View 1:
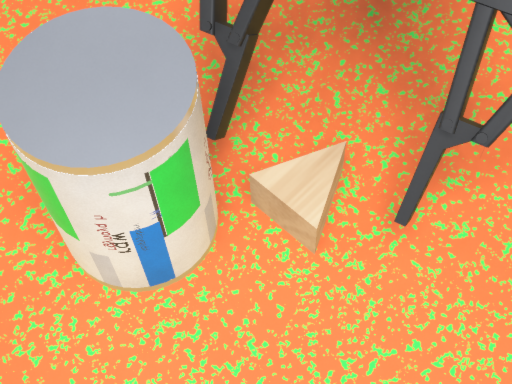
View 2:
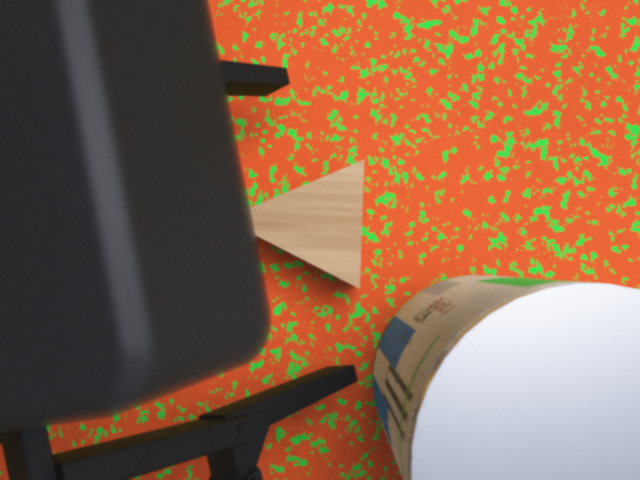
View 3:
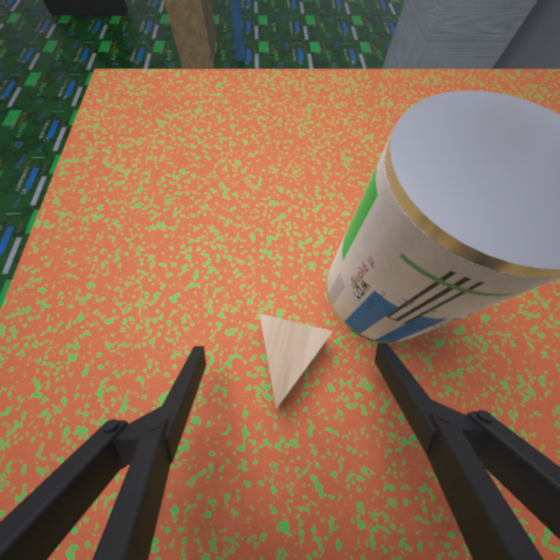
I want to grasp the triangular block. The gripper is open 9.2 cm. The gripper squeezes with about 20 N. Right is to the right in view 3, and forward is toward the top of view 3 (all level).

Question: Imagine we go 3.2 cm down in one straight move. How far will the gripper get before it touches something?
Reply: About 2.0 cm
